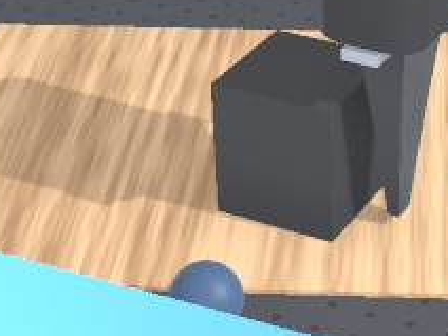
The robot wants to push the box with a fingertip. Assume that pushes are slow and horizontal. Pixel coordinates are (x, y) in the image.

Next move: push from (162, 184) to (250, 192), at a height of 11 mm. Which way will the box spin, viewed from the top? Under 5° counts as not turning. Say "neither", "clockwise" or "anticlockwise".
anticlockwise
